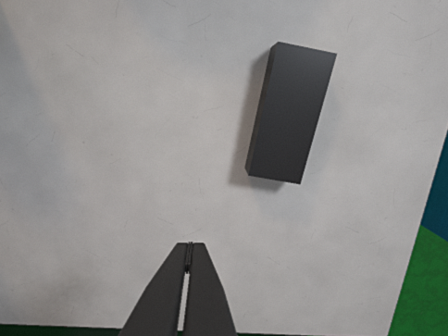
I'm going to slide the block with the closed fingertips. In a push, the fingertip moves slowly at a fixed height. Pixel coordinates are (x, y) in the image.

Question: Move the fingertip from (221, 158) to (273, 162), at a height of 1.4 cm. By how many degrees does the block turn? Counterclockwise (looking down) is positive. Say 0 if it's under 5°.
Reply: 26
